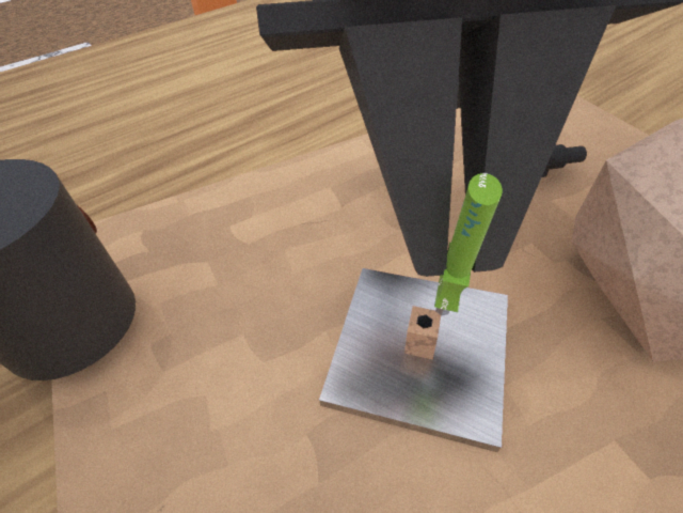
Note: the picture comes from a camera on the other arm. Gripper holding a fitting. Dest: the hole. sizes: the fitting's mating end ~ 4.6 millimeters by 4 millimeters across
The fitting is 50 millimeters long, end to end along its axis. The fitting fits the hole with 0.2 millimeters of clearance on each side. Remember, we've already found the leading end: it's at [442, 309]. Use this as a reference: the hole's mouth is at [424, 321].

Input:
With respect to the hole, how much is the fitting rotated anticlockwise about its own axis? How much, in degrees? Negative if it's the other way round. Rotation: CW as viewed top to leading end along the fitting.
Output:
0
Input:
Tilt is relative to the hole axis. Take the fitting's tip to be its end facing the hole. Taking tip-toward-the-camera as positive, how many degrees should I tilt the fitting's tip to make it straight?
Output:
3 degrees
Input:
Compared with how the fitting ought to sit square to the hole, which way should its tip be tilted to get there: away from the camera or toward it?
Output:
Toward it
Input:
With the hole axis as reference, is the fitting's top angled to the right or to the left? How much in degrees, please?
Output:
Right, 4°
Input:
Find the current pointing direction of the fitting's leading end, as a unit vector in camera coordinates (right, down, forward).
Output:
[0.00, 0.62, 0.78]
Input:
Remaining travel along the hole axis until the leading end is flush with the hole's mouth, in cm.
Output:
0.63 cm
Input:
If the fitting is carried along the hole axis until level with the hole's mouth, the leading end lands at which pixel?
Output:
[439, 321]
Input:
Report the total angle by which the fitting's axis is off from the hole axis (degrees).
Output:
4°
